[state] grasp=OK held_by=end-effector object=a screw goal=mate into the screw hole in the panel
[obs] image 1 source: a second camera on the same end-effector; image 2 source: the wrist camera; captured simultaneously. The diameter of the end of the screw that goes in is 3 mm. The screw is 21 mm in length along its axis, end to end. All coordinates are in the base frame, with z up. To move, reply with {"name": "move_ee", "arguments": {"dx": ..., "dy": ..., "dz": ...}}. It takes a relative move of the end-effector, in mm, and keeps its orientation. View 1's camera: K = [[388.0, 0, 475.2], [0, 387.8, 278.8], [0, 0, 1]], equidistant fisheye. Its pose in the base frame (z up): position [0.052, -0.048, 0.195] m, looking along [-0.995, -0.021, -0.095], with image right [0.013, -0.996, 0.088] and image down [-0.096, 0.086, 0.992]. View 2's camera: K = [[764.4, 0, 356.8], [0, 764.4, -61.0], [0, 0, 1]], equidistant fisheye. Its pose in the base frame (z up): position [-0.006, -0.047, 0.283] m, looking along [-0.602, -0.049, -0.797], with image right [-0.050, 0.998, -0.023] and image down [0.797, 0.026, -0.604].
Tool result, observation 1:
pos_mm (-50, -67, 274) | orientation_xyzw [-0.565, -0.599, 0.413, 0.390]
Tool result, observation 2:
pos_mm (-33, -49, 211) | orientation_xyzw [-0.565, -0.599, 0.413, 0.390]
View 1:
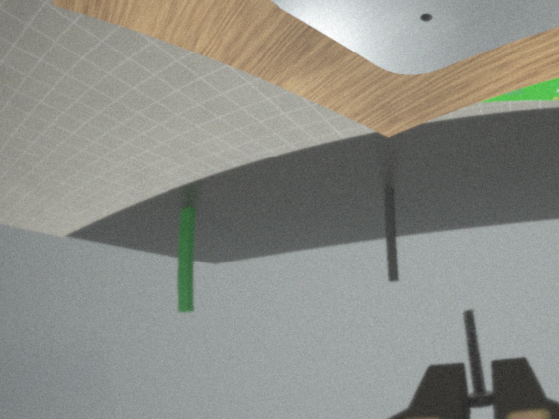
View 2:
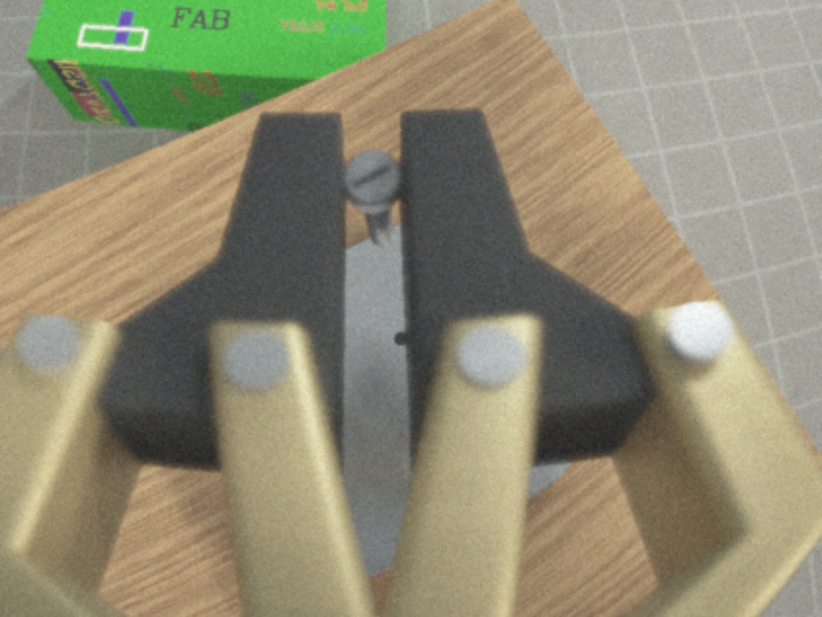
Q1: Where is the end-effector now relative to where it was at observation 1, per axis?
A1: (17, 18, -63)
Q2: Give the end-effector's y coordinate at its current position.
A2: -49 mm
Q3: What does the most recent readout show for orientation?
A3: [-0.565, -0.599, 0.413, 0.390]
